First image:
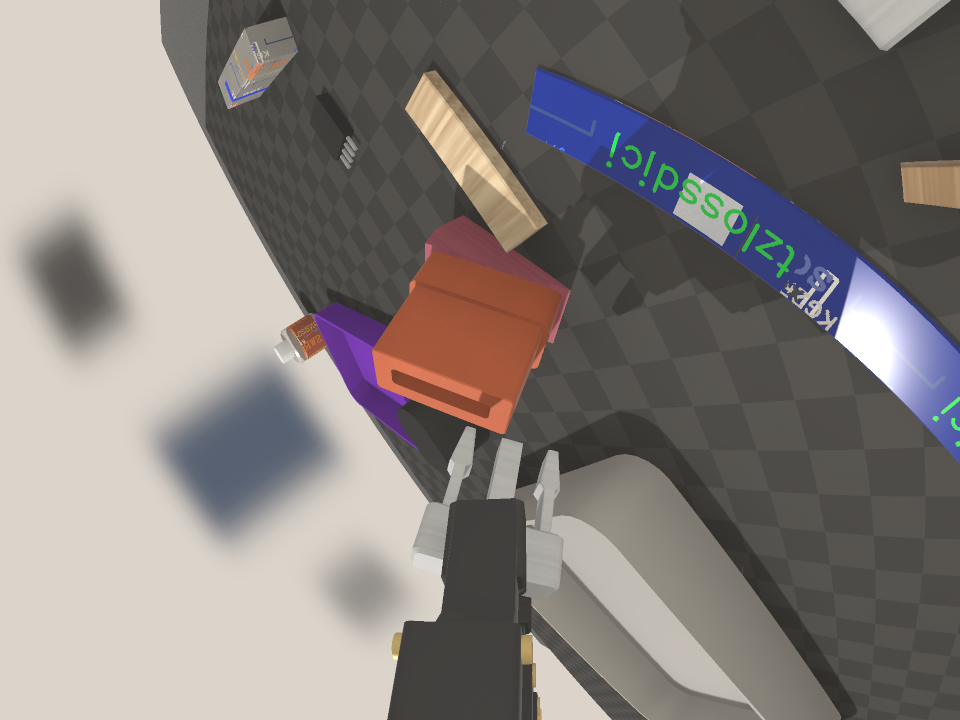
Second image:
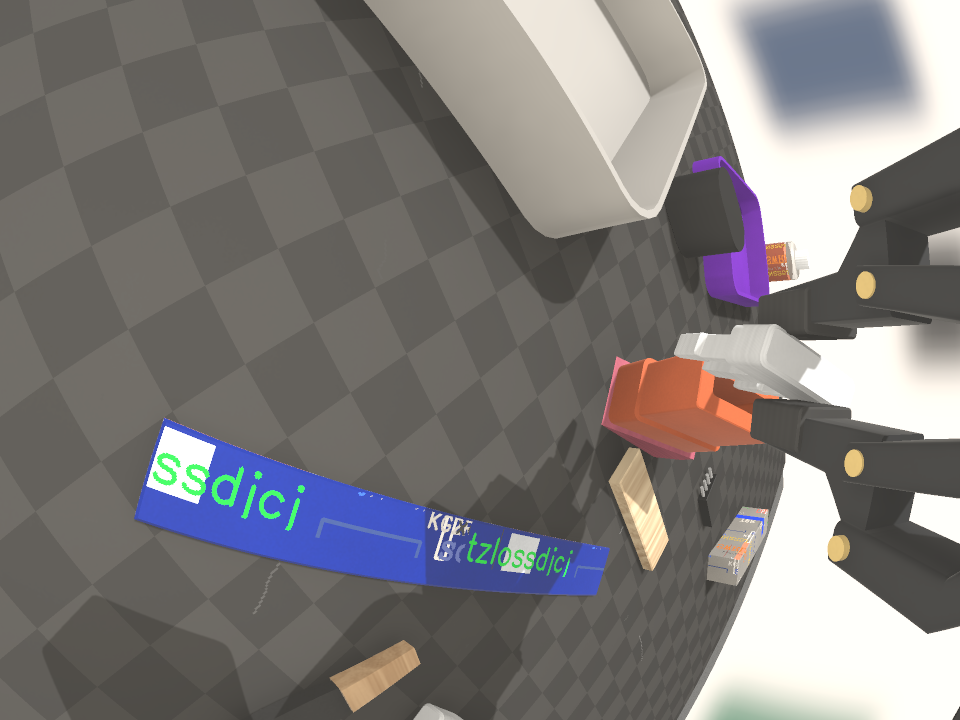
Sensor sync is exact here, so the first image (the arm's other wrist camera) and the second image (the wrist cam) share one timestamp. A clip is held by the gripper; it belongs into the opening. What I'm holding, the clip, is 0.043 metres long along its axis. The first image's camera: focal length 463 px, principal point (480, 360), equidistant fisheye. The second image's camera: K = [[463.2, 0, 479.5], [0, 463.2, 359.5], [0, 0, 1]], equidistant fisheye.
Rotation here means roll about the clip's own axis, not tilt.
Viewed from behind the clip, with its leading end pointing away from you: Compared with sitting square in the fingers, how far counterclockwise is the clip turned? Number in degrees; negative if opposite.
-20.1
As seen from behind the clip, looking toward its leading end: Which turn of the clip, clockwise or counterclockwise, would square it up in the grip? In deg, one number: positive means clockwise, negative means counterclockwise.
-20.1
